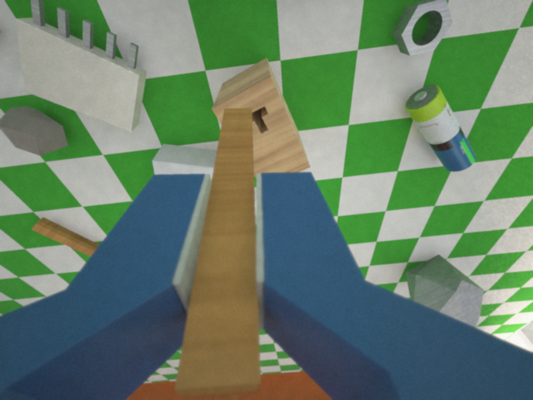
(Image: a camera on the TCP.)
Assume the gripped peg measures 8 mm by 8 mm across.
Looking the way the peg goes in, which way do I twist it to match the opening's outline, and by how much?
Counterclockwise, 26.6°
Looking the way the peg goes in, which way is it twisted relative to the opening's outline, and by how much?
Clockwise, 26.6°
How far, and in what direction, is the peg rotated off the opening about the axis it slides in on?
26.6 degrees clockwise
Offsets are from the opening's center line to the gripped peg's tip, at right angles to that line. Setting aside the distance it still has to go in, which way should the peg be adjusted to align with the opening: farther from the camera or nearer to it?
Farther
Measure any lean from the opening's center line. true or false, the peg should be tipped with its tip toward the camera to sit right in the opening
false
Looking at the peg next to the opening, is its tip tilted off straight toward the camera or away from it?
Its tip is tilted off toward the camera.
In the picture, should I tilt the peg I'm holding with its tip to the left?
No
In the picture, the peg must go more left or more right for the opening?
More right
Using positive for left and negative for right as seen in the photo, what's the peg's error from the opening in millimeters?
+6.6 mm
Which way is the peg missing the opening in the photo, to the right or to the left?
It's missing it to the left.
